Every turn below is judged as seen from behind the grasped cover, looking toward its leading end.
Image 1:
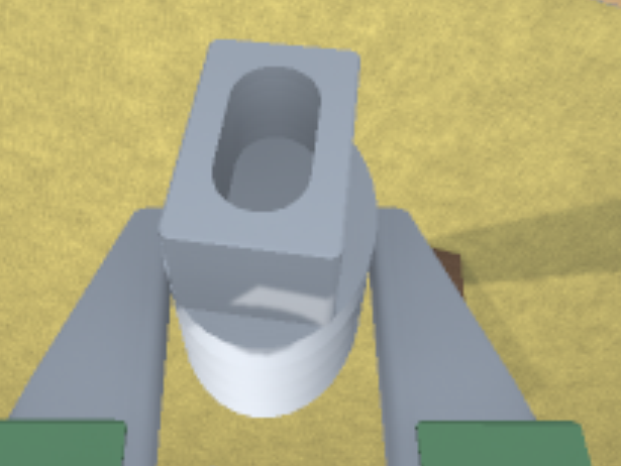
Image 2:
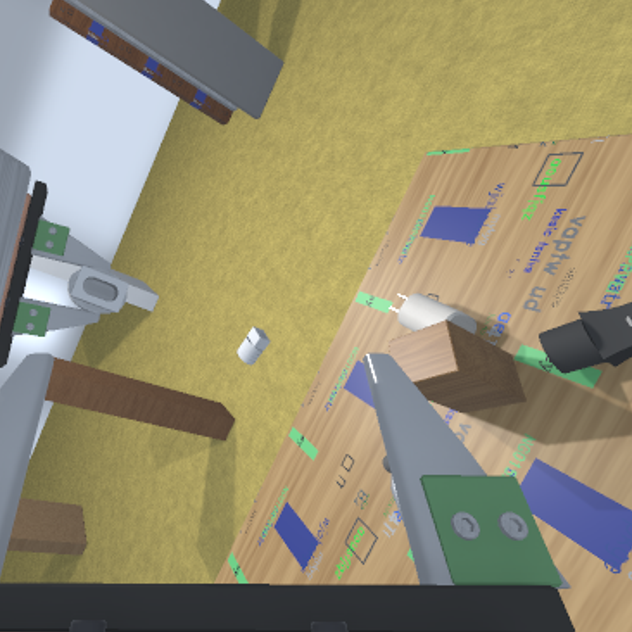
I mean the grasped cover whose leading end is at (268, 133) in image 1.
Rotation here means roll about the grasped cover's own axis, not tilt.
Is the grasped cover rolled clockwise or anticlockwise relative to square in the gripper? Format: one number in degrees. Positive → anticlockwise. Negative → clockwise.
+8

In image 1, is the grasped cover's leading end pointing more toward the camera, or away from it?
Toward
